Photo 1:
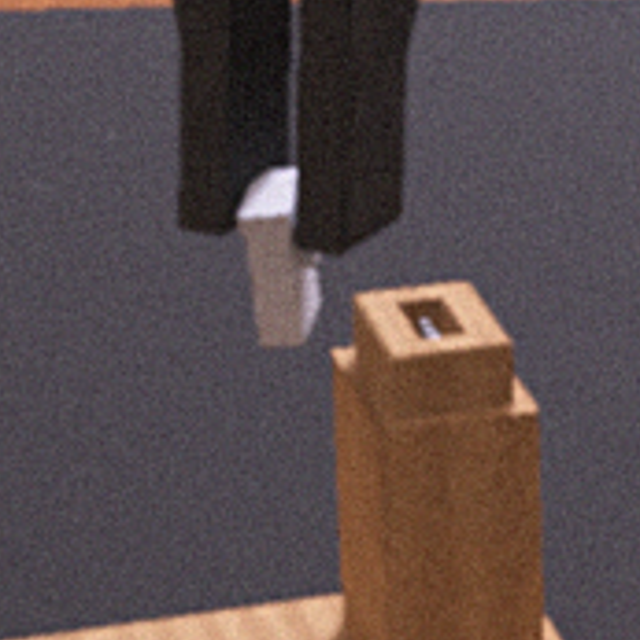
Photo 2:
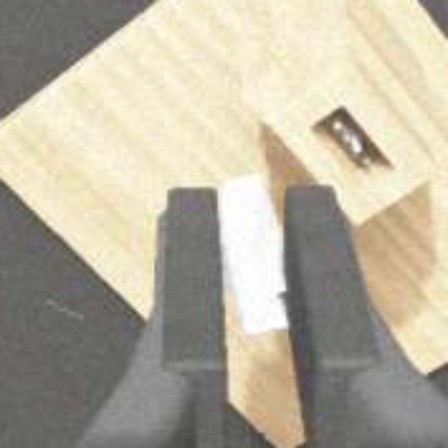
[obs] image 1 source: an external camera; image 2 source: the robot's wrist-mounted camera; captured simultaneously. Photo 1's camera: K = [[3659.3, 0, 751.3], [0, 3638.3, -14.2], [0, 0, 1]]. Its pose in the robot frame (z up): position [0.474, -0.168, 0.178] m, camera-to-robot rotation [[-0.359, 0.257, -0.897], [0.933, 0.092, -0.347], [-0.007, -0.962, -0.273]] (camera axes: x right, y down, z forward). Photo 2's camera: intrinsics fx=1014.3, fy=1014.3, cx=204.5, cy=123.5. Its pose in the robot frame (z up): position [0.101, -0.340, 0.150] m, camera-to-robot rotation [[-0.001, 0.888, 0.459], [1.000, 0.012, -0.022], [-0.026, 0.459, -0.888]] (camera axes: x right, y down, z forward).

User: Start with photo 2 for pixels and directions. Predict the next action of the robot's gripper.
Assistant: Tilt the grasped wire connector's tail end 4 degrees right and 3 degrees closer to the camera, pivoting on its leading end. Roll it 19 degrees counterclockwise, as seen from its tail end. Move the grasped wire connector 12.6 mm right and 6.7 mm closer to the camera. Then guide it straight in.
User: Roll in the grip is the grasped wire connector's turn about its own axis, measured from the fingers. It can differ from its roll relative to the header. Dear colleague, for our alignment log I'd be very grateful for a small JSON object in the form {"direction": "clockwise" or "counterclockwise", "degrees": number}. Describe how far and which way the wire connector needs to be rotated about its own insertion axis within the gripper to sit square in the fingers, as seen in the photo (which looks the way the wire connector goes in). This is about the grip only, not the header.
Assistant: {"direction": "clockwise", "degrees": 19}
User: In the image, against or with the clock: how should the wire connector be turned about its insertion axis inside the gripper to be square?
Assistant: with the clock
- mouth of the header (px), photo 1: (431, 318)
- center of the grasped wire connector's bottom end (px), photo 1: (291, 325)
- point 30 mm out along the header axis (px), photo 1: (421, 38)
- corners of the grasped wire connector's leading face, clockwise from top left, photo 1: (277, 306), (320, 303), (305, 345), (260, 349)
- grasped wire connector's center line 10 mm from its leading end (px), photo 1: (278, 234)
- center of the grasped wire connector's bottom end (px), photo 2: (255, 212)
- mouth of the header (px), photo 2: (353, 149)
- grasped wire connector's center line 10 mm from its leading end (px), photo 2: (251, 263)
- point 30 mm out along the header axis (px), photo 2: (387, 305)
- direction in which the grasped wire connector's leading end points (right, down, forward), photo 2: [0.09, -0.51, 0.86]
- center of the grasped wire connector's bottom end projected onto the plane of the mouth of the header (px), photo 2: (255, 209)
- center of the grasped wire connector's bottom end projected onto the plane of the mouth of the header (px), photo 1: (291, 332)
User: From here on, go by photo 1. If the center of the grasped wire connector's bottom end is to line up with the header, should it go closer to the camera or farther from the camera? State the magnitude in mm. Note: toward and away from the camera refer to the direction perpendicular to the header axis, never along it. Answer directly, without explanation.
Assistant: farther, 2.2 mm
